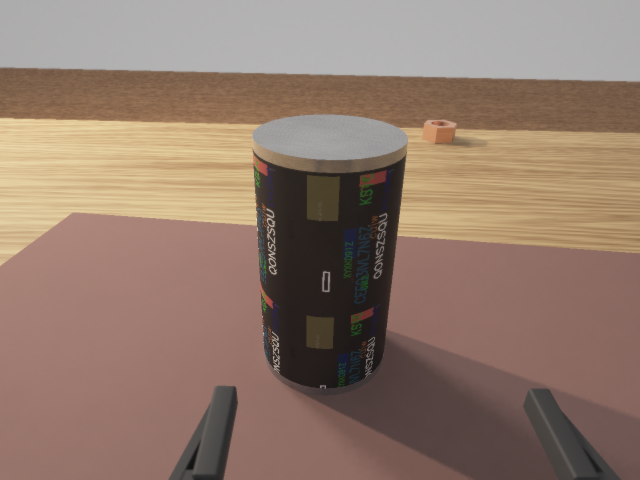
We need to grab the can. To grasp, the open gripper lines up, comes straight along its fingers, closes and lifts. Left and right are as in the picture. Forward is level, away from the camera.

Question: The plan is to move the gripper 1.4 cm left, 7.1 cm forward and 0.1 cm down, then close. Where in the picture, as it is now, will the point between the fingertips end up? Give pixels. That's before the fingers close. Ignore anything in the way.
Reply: [325, 254]

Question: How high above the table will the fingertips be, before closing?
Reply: 8.6 cm

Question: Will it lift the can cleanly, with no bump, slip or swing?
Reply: No

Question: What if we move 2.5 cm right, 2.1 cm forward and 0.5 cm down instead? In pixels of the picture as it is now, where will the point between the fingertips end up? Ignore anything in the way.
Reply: [455, 354]

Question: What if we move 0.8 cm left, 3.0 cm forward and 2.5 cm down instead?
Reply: [340, 378]

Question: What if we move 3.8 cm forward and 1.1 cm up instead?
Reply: [370, 276]

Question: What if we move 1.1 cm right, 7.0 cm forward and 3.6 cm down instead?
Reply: [381, 325]

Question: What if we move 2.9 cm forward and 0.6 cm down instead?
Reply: [369, 337]

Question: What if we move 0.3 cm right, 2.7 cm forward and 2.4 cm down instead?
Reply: [374, 383]

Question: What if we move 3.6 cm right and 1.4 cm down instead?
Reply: [512, 433]
